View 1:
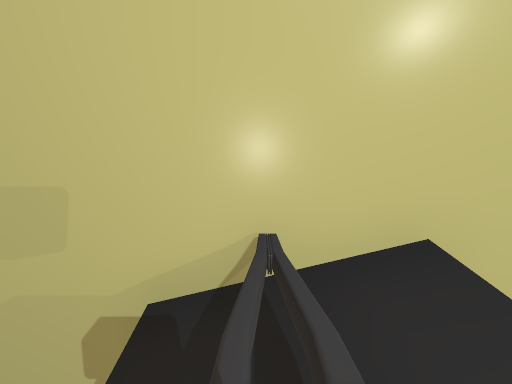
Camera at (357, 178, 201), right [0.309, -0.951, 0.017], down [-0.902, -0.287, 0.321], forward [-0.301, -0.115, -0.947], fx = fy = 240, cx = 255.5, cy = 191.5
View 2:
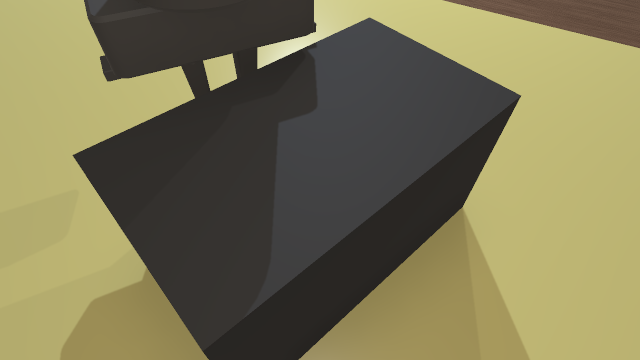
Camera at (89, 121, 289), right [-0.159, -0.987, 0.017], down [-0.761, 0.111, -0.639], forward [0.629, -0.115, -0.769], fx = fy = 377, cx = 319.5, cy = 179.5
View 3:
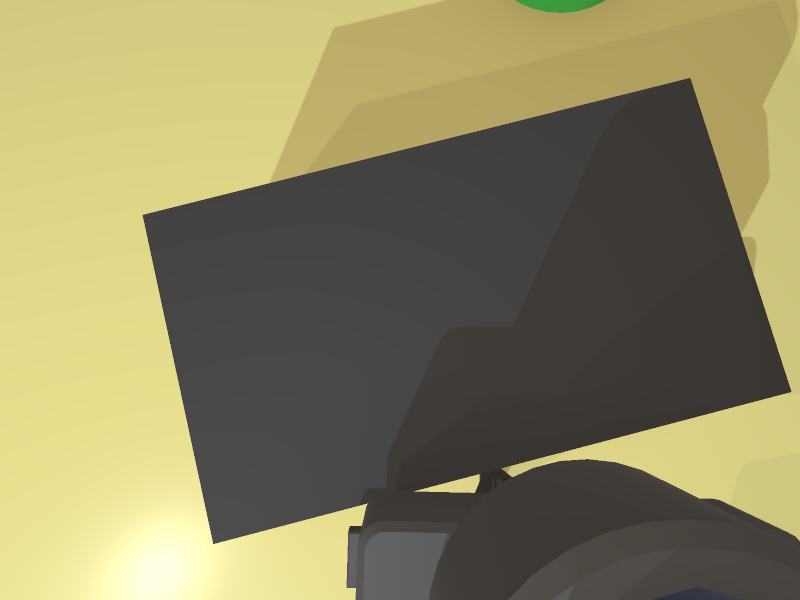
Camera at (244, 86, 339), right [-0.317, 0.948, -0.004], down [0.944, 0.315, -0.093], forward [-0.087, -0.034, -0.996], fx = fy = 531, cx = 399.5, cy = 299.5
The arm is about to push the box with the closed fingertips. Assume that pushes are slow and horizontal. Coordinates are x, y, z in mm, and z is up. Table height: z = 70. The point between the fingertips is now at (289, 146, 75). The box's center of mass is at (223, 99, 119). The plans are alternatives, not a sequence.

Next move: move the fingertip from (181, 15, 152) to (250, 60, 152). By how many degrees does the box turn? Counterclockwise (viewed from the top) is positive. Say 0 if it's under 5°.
26

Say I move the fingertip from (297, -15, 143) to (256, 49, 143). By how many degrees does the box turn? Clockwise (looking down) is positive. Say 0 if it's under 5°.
0

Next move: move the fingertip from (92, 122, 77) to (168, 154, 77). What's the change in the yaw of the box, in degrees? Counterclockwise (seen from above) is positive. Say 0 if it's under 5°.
-17

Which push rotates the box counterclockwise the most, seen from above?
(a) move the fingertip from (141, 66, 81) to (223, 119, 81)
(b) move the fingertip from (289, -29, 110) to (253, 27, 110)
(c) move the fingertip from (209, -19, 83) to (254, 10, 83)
(c)
